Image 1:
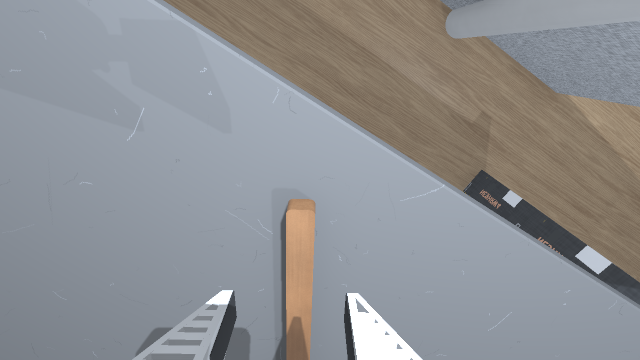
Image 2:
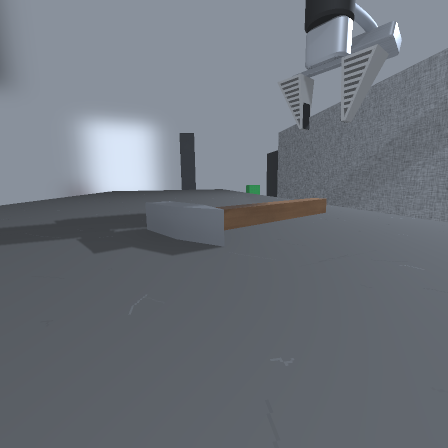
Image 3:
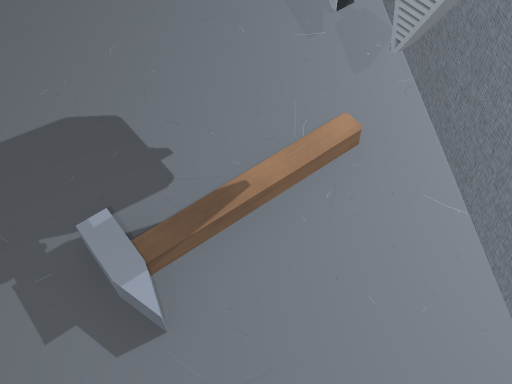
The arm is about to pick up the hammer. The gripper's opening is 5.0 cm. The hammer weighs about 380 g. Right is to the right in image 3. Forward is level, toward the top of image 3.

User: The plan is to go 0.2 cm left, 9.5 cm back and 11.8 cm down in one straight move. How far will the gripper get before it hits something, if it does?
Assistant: About 14.1 cm
